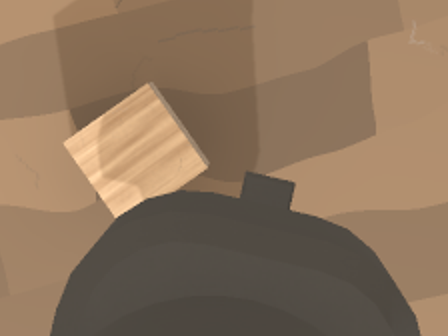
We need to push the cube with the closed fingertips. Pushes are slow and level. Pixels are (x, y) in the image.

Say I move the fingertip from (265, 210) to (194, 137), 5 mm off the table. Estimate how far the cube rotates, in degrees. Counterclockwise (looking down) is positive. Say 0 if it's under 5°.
42
